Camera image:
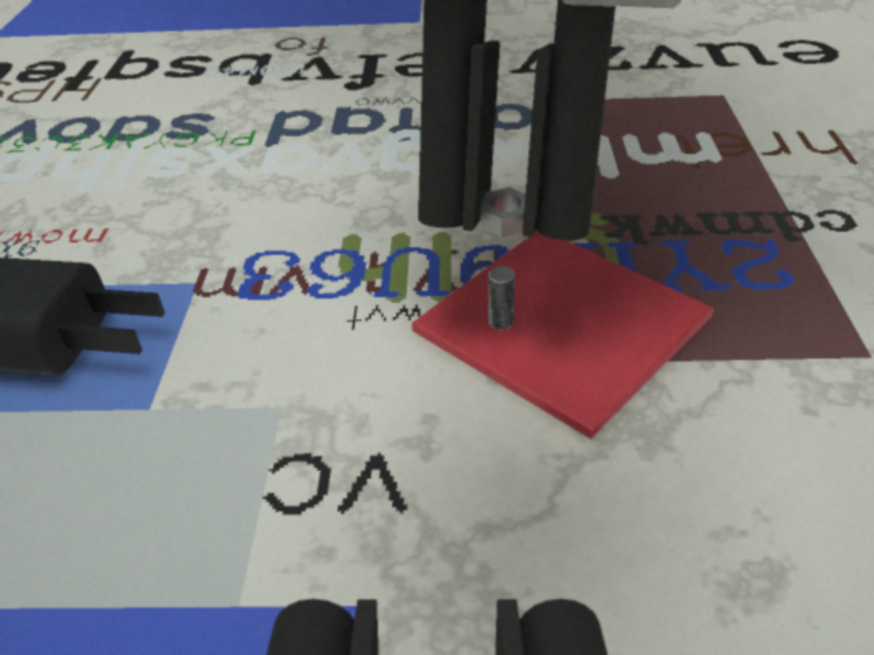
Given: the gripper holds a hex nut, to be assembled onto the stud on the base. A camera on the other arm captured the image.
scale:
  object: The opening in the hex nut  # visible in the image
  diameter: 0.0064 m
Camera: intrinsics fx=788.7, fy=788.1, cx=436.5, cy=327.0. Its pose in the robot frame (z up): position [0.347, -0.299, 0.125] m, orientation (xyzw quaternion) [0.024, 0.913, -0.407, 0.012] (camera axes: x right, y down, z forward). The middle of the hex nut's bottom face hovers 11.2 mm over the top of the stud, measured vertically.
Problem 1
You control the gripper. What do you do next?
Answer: Swing the hex nut's rear end 4 degrees further from the camera, pivoting on its leading end. Move the hex nut 0.5 mm to the left and 3.6 mm nearer to the camera. Then slide it straight on.
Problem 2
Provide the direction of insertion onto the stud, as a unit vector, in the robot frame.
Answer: [0.00, 0.00, -1.00]
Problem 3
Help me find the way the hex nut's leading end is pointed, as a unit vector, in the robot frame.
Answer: [-0.01, -0.07, -1.00]
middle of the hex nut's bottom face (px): (505, 221)
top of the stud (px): (501, 273)
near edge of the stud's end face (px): (501, 282)
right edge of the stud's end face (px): (515, 273)
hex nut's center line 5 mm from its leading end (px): (505, 202)
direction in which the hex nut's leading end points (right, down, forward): [0.04, 0.70, 0.72]
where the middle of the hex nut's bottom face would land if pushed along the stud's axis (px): (504, 263)
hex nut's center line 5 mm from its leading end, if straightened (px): (505, 202)
